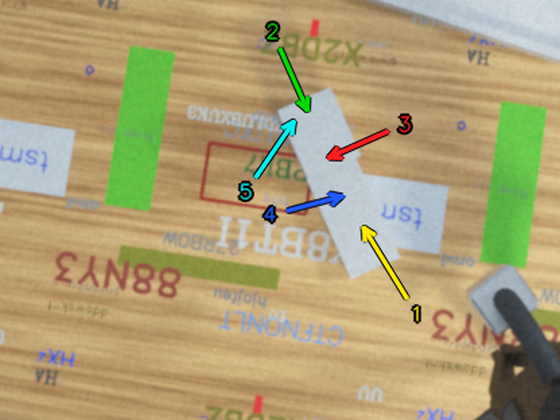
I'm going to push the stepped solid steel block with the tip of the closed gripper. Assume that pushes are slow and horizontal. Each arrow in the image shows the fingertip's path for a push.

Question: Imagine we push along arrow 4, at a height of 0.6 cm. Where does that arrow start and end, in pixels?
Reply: From [287, 210] to [341, 196]

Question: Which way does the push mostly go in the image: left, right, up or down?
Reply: right

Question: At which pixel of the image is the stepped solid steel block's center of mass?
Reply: [327, 158]

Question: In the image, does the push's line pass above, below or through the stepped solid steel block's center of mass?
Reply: Below it

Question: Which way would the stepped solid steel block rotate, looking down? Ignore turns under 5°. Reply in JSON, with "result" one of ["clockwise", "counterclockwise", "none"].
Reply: {"result": "counterclockwise"}
